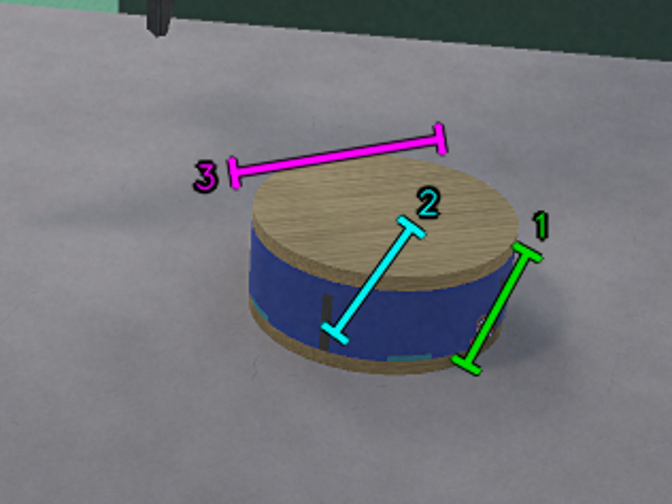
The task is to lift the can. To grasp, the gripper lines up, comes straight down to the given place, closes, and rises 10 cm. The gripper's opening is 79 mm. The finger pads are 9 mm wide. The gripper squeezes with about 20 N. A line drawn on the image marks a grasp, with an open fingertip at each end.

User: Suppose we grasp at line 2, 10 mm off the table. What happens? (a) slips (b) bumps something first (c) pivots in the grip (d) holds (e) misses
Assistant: b
